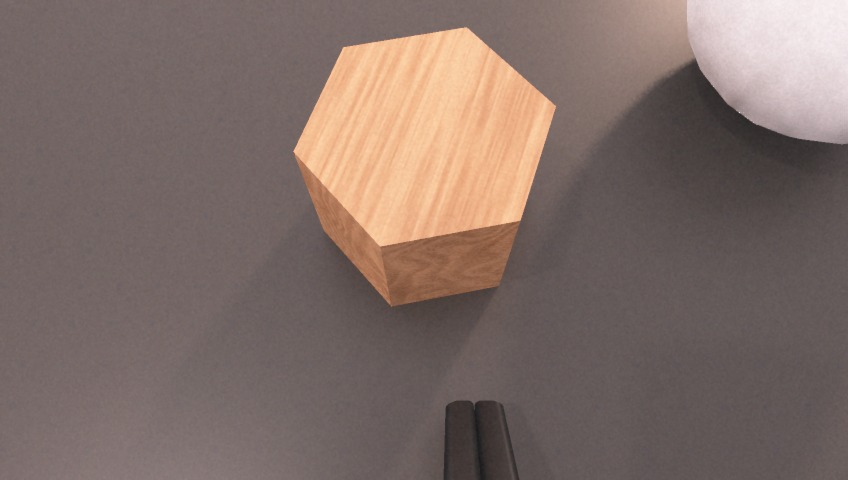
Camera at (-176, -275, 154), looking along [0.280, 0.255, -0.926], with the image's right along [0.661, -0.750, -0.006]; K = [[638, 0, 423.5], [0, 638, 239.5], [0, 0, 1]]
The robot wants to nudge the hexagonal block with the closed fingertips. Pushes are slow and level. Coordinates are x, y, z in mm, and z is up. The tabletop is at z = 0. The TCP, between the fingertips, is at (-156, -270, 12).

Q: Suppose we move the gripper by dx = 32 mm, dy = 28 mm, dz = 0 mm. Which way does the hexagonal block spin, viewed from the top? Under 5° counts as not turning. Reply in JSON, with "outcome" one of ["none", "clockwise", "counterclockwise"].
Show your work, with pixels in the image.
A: The push goes from (473, 409) to (468, 230).
In the image, it goes mostly up.
The center of mass is at (426, 175). Projected to the push's height, it's at (426, 191).
The push's line passes right of the center of mass.
Pushing up, right of the center of mass, turns it counterclockwise.
Answer: {"outcome": "counterclockwise"}
